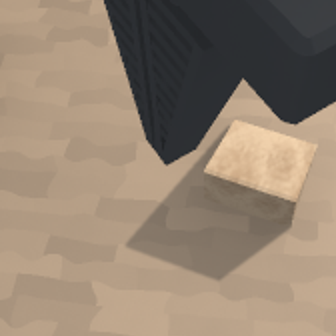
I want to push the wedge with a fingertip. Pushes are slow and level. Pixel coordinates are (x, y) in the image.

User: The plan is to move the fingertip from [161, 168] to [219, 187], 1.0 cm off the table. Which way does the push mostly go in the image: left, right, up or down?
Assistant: right

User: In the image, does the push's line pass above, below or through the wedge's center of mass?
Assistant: Below it

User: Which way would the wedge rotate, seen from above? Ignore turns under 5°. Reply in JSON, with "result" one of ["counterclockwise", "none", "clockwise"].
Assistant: {"result": "counterclockwise"}
